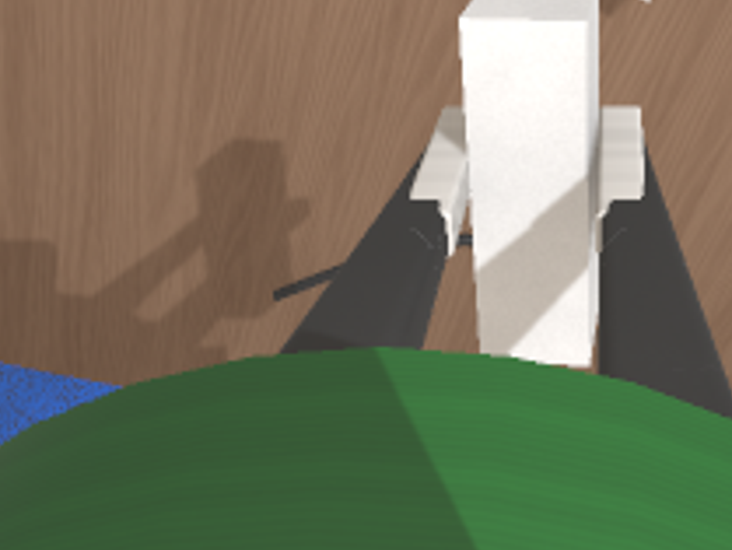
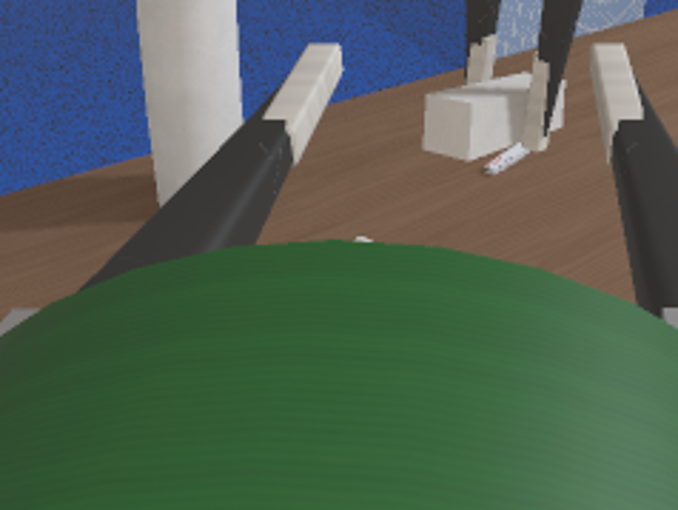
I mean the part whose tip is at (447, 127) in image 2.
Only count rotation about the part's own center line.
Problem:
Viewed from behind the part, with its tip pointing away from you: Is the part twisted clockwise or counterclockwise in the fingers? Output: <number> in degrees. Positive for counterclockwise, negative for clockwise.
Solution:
-5
